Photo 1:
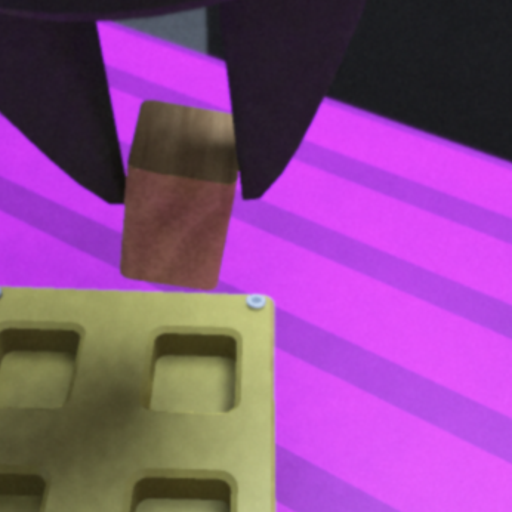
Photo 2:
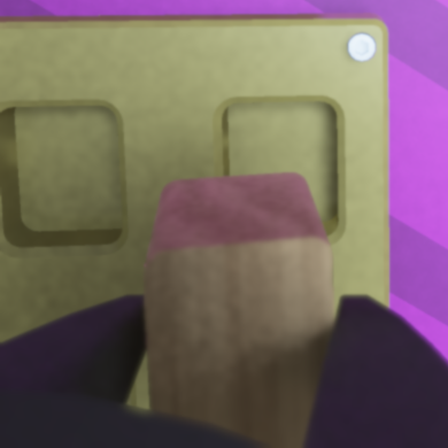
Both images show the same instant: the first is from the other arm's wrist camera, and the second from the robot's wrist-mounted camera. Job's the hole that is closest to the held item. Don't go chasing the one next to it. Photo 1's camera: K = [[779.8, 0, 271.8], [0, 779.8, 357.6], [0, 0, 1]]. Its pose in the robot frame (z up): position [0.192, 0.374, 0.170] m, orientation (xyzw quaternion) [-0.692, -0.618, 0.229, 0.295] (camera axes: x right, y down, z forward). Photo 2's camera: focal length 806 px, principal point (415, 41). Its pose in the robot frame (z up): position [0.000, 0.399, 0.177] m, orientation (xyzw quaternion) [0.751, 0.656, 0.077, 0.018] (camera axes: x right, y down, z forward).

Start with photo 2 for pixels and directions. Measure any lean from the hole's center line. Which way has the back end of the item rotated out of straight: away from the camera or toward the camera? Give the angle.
Toward the camera, 2°
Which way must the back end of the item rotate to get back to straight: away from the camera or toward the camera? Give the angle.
Away from the camera, 2°
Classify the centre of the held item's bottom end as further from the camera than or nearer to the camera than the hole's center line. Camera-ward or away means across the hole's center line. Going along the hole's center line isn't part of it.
further
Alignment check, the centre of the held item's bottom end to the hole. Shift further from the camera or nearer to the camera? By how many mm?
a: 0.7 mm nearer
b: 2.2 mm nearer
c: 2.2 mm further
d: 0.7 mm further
b
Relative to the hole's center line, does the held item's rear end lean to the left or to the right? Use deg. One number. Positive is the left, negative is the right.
-8
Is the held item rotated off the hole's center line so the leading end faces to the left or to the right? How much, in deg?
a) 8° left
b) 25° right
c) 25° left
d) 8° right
a
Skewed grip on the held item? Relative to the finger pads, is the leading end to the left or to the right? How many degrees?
14° left
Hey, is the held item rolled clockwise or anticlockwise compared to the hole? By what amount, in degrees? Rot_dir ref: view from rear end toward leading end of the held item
0°
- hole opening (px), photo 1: (192, 367)
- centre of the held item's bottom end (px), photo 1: (173, 246)
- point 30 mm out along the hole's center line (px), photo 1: (189, 283)
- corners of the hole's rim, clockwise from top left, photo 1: (154, 328), (237, 331), (234, 409), (143, 407)
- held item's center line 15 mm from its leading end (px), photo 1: (180, 193)
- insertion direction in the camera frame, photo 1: [-0.05, 0.69, 0.72]
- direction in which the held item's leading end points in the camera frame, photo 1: [-0.19, 0.68, 0.71]
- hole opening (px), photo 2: (280, 173)
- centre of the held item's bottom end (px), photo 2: (237, 262)
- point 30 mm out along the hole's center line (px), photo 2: (267, 225)
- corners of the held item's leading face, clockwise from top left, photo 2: (159, 180), (307, 170), (310, 339), (167, 355)
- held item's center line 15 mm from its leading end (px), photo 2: (240, 305)
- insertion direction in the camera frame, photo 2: [-0.09, -0.13, 0.99]
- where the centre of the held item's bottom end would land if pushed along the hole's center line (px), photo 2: (263, 180)
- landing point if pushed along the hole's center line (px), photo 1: (180, 370)
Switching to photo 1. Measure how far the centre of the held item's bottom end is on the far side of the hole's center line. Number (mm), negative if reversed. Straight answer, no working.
-1.0
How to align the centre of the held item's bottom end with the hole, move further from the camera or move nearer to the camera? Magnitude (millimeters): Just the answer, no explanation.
1.0 mm further
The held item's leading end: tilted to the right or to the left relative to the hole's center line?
left
